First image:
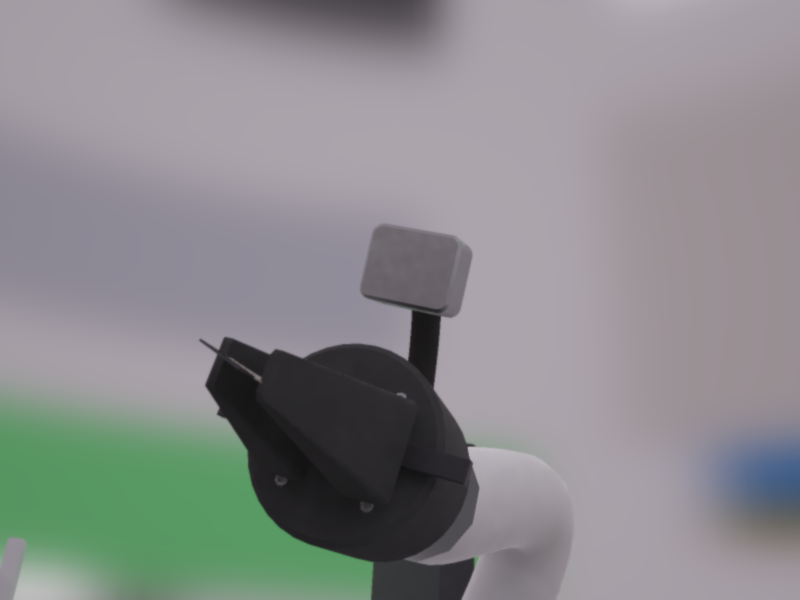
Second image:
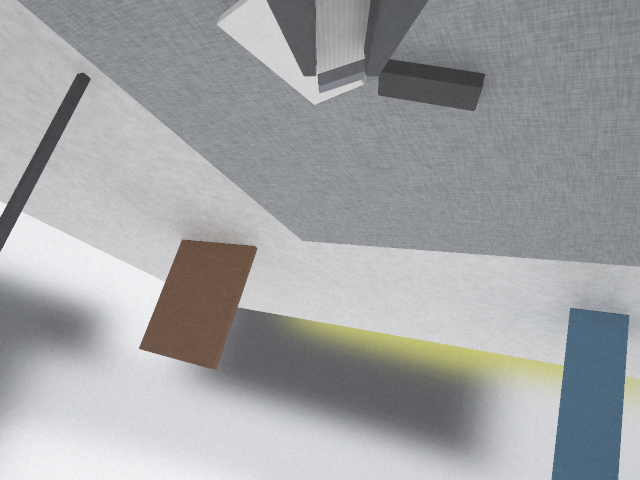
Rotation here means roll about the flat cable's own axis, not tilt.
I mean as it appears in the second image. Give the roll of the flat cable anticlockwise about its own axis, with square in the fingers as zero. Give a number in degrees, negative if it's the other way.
19

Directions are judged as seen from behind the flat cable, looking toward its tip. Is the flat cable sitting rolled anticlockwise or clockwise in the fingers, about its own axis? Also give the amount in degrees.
19° anticlockwise
